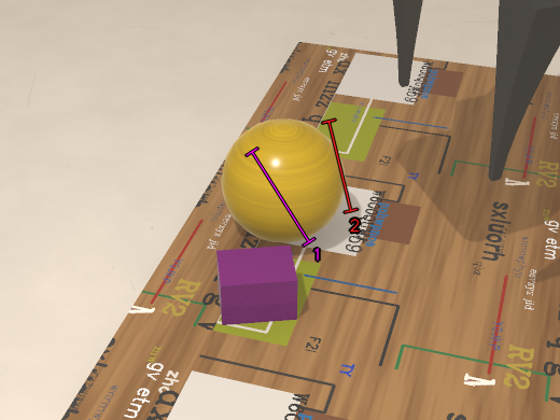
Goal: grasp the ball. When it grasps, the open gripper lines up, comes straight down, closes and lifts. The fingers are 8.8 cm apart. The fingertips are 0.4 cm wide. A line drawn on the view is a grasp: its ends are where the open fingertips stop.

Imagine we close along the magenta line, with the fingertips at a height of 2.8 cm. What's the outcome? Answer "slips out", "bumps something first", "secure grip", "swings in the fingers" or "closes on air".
secure grip
